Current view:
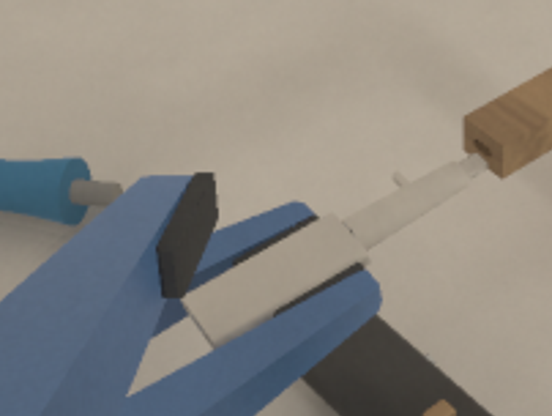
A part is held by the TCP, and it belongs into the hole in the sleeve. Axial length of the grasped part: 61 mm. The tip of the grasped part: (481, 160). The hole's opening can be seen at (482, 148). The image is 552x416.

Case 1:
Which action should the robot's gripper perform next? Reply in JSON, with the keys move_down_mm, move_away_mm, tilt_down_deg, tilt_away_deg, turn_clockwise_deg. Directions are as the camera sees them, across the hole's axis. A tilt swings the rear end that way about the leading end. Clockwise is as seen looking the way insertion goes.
{"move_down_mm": -2.0, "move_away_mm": -2.2, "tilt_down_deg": 0, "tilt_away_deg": -5, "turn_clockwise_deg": -6}

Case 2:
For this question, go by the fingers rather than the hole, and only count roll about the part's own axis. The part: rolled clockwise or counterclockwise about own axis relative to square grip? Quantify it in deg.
Can't tell exactly from this view: probably between 21° clockwise and 34° counterclockwise. A closer look or another angle would help.
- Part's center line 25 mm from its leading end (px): (374, 223)
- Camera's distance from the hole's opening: 20.2 cm
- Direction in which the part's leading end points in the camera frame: [0.80, -0.47, 0.38]
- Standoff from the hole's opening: 0.2 mm
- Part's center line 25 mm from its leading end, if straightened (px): (378, 221)
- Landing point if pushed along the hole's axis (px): (482, 160)
